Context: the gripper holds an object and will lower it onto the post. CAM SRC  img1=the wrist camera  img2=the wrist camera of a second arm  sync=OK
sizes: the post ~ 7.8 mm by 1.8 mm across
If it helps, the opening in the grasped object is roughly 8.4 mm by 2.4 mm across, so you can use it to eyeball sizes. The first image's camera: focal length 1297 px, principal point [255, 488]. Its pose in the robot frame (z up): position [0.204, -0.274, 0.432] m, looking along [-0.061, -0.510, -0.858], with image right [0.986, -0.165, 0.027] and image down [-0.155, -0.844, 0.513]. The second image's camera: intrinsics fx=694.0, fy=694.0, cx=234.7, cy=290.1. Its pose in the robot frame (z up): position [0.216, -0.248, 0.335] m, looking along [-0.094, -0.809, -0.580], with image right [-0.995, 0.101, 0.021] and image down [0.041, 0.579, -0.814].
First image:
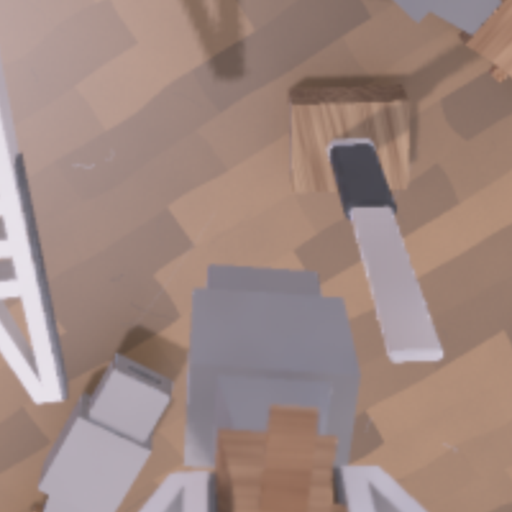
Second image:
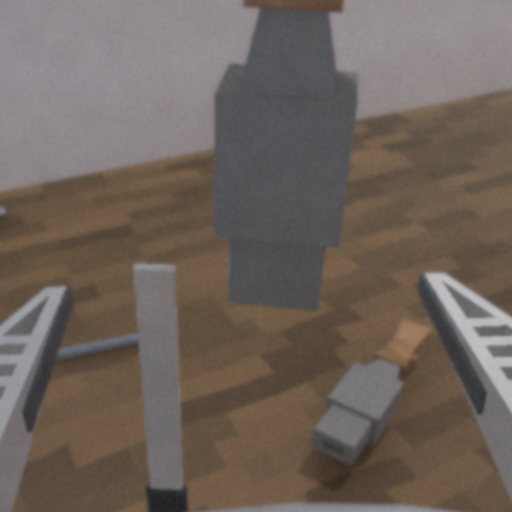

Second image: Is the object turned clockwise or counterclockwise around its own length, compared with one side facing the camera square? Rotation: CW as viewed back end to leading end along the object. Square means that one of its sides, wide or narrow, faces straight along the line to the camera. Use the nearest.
Clockwise
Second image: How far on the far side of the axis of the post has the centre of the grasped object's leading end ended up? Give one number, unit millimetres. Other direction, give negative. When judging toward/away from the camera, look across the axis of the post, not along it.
-12.4
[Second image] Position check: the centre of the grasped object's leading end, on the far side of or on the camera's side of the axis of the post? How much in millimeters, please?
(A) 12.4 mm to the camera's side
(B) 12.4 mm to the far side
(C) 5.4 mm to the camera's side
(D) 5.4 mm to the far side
A
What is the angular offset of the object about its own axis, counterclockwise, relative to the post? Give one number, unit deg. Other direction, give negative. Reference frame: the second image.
-6
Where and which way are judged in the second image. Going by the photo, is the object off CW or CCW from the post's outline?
It's off 6° CW.
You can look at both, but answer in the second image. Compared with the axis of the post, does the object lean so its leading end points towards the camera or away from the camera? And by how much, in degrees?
0 deg
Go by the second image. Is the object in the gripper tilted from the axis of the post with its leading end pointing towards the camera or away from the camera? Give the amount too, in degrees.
0 deg
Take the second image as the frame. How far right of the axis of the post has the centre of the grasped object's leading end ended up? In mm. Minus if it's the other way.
21.3
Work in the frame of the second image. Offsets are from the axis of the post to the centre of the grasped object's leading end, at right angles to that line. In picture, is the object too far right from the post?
Yes
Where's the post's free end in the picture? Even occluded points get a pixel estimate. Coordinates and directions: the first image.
[416, 356]
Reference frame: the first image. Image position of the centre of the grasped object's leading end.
[260, 297]
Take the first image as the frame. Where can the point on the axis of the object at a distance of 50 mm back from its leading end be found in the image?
[275, 485]
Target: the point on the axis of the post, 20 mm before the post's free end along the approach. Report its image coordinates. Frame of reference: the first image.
[437, 422]
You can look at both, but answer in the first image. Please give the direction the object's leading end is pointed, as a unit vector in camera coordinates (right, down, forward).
[-0.03, -0.51, 0.86]
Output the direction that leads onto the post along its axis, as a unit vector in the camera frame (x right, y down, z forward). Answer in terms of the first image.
[-0.03, -0.51, 0.86]
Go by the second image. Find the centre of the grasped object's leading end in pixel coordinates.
[275, 292]
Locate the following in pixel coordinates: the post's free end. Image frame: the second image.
[154, 265]
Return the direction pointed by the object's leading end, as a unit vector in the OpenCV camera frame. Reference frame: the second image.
[-0.02, 0.81, 0.58]
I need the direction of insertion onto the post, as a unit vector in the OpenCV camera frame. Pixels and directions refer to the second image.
[-0.02, 0.81, 0.58]
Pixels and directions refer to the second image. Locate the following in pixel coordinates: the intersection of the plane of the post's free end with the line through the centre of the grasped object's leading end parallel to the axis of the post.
[274, 305]
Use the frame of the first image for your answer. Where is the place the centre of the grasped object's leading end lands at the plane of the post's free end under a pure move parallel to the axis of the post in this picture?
[259, 289]
